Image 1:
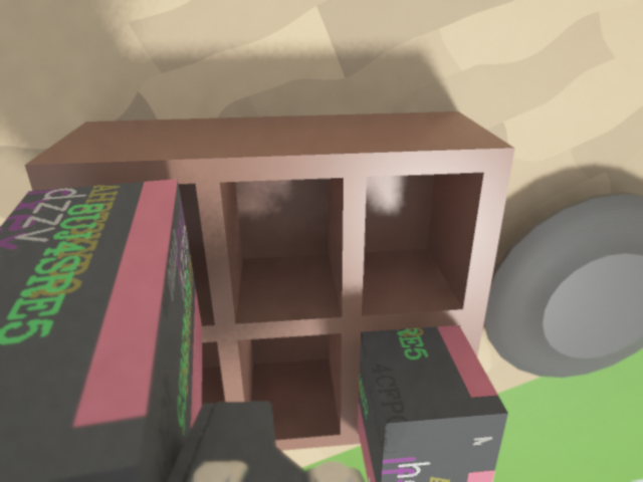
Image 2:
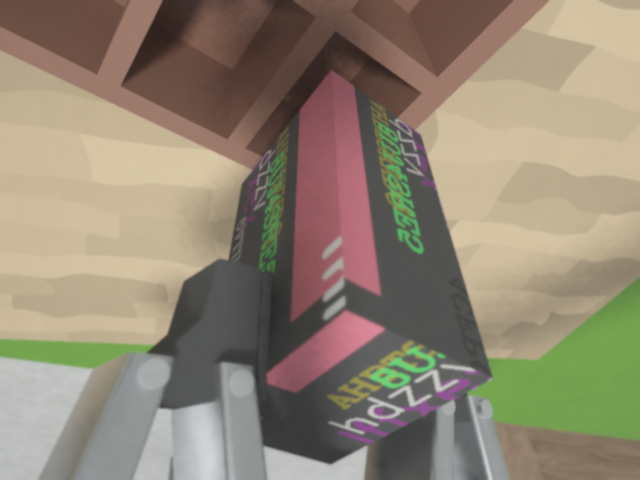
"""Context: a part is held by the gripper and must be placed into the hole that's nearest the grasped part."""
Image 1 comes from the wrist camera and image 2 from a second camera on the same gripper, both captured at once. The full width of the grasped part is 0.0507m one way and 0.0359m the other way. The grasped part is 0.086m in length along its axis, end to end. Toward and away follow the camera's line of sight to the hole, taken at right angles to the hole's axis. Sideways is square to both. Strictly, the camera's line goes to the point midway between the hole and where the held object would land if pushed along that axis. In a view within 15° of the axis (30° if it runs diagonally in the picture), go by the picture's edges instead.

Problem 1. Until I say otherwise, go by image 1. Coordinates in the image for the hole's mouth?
(146, 262)
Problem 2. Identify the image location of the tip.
(125, 268)
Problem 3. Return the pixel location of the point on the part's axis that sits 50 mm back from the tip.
(88, 404)
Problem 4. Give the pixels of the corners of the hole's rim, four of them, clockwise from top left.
(64, 188), (195, 183), (215, 325), (103, 332)
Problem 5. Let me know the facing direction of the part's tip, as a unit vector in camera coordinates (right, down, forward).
[-0.21, -0.48, 0.85]
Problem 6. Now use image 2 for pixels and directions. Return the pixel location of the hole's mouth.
(330, 121)
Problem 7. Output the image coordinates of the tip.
(327, 160)
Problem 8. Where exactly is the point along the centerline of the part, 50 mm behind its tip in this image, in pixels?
(331, 272)
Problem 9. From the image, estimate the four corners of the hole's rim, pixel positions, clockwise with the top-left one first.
(335, 30), (422, 93), (327, 189), (244, 148)
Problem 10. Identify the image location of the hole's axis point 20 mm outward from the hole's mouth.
(336, 159)
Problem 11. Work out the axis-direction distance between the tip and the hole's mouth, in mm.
12.9 mm
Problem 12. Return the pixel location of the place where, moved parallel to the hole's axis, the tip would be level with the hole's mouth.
(324, 135)
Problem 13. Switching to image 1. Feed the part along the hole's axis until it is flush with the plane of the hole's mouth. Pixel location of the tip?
(136, 246)
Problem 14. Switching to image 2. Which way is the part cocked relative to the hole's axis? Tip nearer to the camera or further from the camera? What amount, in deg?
Further, 6 degrees
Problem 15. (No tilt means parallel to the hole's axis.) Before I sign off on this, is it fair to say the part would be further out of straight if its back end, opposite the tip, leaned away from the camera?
No
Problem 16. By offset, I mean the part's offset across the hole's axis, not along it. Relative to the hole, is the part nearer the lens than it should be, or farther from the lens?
Farther
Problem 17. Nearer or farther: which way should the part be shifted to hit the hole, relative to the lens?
Nearer
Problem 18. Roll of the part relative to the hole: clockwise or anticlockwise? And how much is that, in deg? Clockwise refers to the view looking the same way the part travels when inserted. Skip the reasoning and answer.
0 degrees
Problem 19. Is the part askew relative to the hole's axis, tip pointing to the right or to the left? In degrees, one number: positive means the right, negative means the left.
+3
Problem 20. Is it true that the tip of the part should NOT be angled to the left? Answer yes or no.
no
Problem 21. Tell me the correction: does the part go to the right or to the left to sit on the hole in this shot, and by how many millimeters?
To the right, 2.9 millimeters
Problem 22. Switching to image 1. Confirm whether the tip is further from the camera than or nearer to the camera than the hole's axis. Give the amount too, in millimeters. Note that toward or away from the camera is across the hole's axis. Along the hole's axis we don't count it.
Nearer, 4.1 mm
